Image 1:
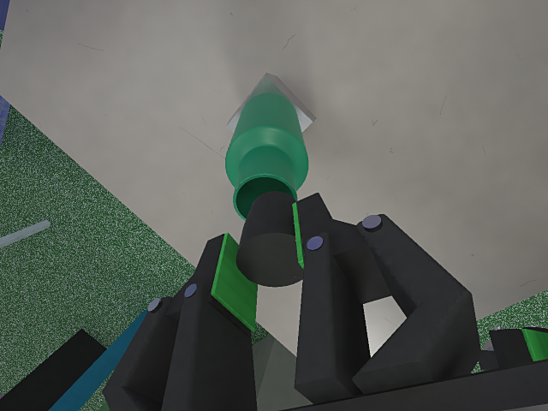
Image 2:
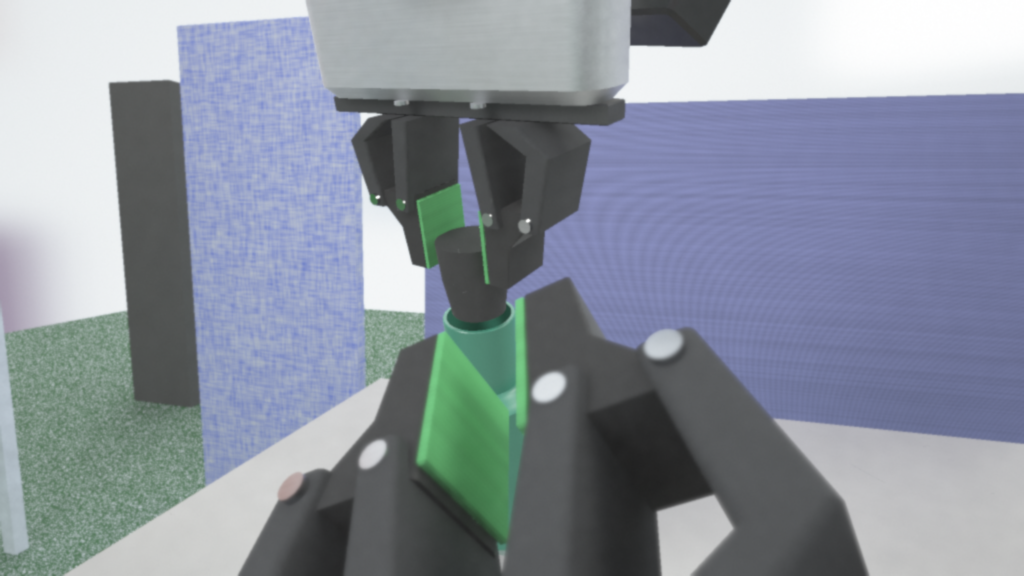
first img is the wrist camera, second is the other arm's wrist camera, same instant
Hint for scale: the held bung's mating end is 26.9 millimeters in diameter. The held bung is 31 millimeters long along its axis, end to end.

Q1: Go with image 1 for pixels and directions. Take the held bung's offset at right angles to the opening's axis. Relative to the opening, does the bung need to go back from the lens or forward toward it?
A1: Forward toward the lens, 1.2 mm.
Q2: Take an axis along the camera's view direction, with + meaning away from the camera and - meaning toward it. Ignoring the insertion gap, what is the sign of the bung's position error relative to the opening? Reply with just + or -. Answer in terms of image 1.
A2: +
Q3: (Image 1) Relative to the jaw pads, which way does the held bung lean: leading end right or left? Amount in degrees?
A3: 0 deg
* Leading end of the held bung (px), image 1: (275, 211)
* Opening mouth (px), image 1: (265, 202)
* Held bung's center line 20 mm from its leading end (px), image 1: (275, 241)
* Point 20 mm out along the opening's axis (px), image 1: (263, 230)
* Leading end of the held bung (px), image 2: (479, 308)
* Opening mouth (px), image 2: (479, 313)
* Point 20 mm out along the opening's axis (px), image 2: (474, 271)
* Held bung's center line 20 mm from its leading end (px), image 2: (474, 264)
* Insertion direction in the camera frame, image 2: [0.07, 0.89, 0.45]
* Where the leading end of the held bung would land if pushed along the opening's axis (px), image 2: (480, 319)
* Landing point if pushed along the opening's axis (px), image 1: (275, 205)
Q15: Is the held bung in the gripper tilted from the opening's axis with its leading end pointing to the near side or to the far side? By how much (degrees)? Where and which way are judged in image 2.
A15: 0 deg
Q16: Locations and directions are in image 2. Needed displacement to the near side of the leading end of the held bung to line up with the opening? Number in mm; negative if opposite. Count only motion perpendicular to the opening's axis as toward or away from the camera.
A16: -4.9
